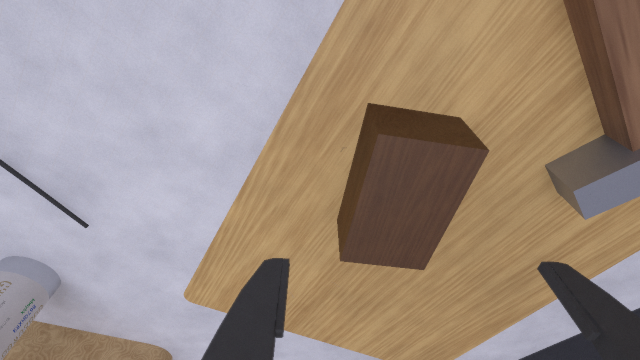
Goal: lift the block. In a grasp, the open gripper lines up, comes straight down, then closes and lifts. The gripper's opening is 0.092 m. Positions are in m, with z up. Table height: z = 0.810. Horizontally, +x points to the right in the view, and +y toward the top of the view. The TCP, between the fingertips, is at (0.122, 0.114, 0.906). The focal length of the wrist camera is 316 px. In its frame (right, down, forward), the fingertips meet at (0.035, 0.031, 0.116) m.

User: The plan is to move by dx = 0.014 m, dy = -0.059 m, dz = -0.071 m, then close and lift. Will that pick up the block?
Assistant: Yes

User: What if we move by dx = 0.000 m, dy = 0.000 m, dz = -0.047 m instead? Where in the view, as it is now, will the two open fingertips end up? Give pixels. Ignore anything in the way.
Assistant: (296, 185) and (484, 188)

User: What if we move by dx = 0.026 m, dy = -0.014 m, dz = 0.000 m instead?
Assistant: (358, 285) and (589, 288)

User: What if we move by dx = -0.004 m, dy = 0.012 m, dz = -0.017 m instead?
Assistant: (282, 205) and (516, 209)

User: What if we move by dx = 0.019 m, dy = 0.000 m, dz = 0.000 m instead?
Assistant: (340, 261) and (588, 264)
